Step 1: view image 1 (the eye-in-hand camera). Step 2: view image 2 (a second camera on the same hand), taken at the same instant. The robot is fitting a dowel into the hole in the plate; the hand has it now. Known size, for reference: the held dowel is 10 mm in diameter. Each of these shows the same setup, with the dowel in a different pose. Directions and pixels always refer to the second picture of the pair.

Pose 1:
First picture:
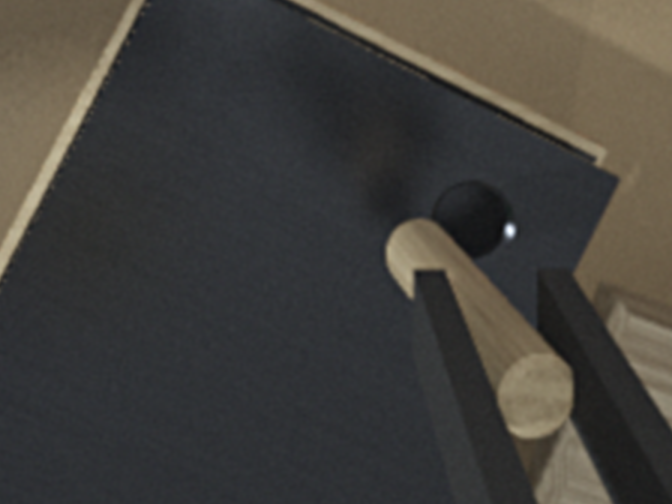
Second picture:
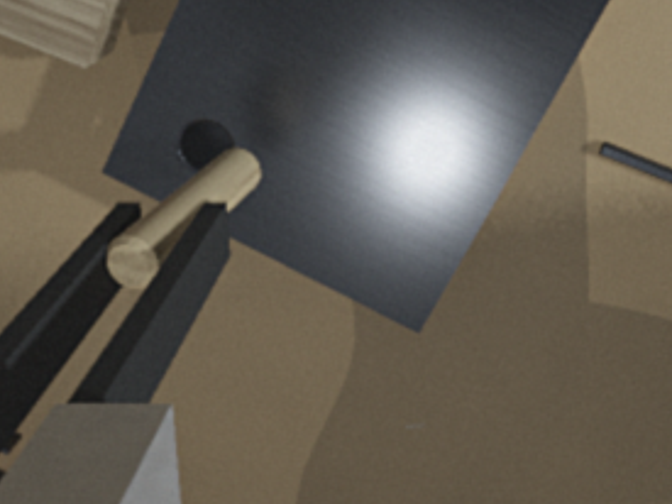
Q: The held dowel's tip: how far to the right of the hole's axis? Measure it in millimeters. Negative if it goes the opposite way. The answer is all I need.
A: 11.6

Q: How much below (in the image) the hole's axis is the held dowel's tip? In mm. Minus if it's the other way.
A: 0.4

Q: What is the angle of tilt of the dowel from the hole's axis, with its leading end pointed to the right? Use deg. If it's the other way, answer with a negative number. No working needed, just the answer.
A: 7

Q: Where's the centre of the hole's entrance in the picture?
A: (205, 148)

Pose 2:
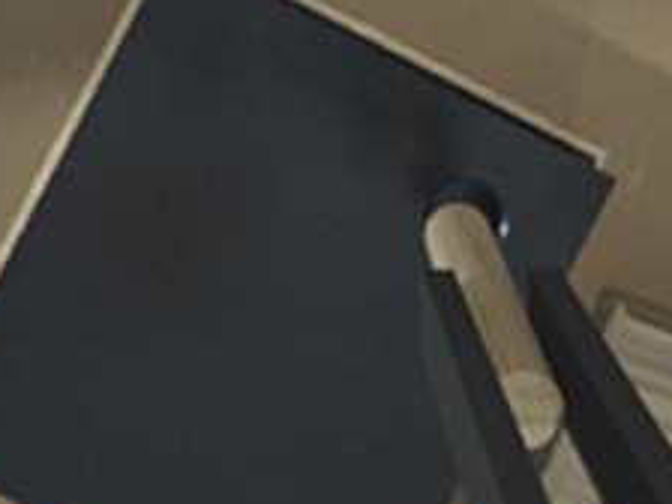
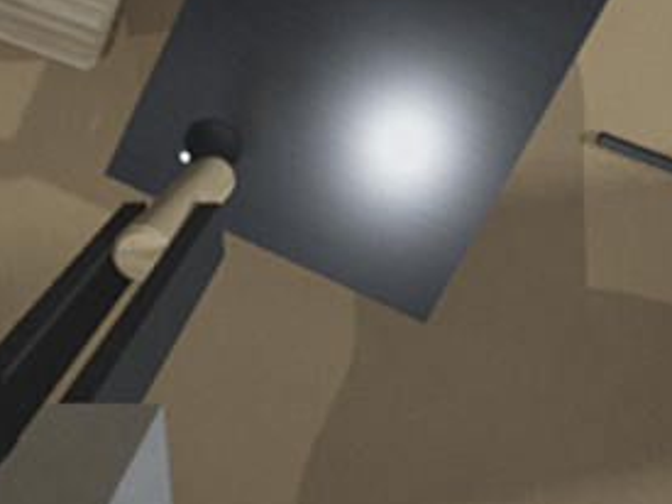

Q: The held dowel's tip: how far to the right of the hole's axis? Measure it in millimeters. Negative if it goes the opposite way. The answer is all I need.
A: 3.5

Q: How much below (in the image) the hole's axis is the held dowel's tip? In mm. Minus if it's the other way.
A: 2.6

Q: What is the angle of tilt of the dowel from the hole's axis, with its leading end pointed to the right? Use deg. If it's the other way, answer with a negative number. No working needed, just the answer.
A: 0

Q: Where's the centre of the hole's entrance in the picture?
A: (210, 147)
